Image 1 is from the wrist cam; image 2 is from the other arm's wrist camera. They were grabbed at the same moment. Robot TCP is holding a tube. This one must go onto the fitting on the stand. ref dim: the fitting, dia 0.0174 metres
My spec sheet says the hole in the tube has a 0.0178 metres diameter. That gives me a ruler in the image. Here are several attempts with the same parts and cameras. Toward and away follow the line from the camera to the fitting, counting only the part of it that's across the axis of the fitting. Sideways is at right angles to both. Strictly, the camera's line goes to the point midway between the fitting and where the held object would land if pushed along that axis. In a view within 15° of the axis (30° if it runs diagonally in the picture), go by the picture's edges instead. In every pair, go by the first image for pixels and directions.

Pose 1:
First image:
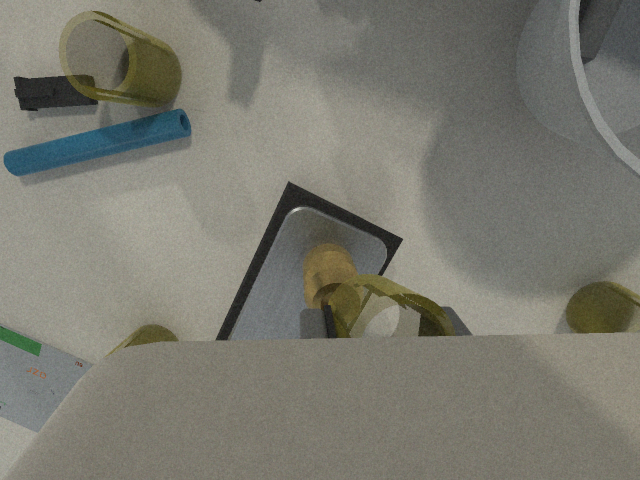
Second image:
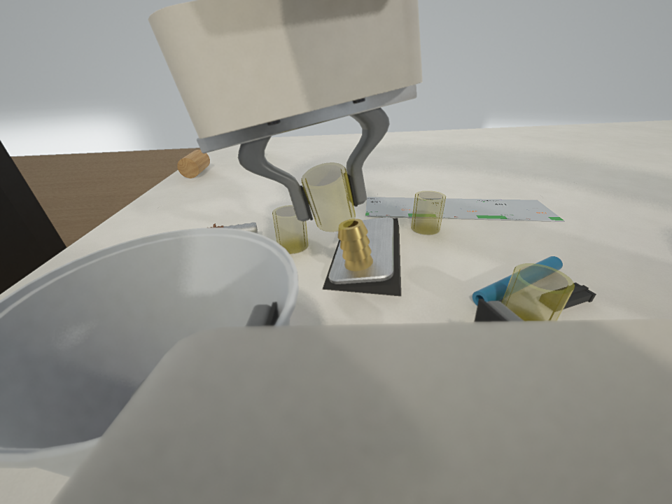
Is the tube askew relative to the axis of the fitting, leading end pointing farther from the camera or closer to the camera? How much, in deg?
Farther, 14 deg

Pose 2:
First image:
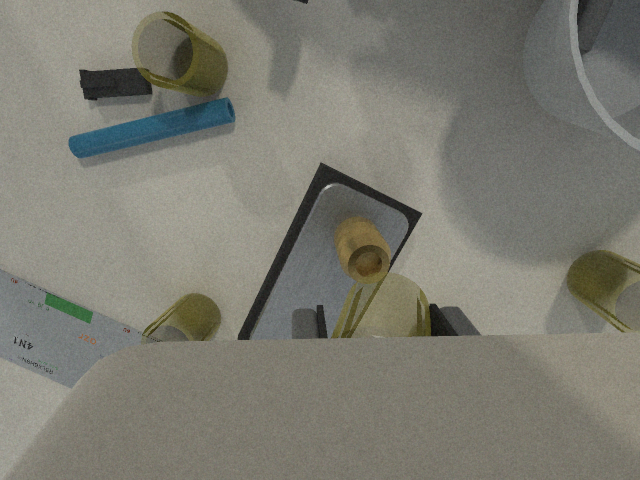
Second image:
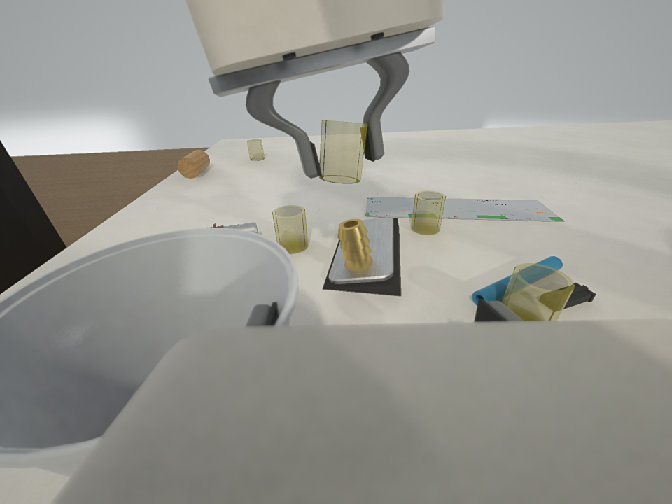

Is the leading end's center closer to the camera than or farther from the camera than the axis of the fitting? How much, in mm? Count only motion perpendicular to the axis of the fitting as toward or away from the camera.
Farther, 2 mm

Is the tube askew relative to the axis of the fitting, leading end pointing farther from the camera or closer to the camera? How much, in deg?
Farther, 8 deg

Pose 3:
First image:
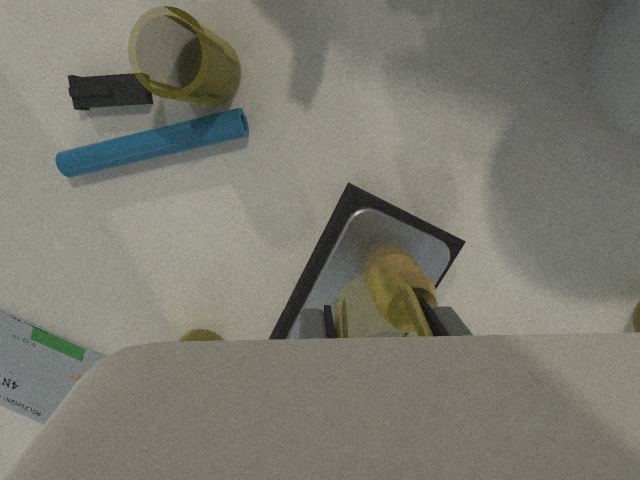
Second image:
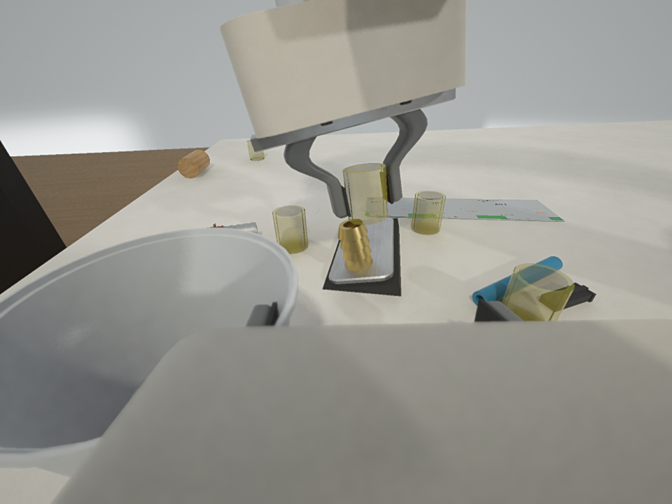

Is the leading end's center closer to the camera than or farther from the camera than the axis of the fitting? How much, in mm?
Closer, 6 mm

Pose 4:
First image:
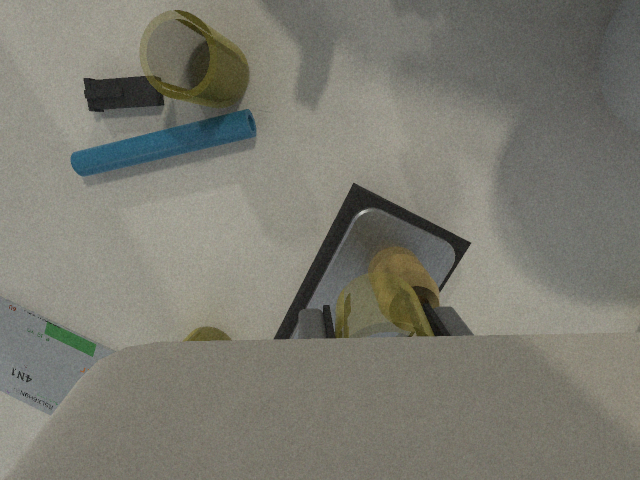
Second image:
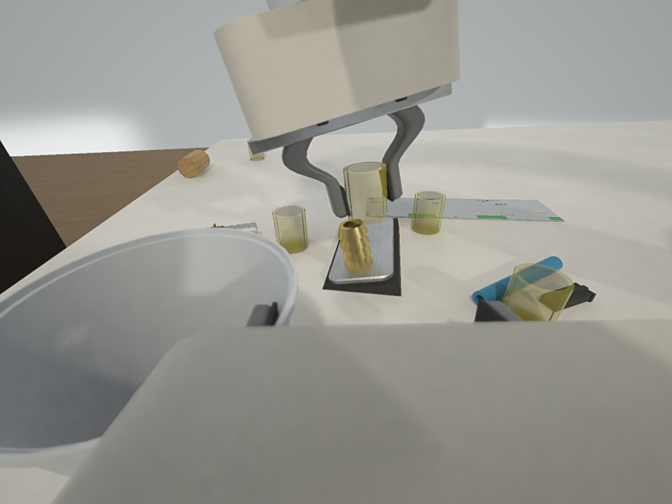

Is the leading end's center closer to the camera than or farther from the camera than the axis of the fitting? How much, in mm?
Closer, 5 mm

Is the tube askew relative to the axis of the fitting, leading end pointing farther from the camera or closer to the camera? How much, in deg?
Farther, 4 deg
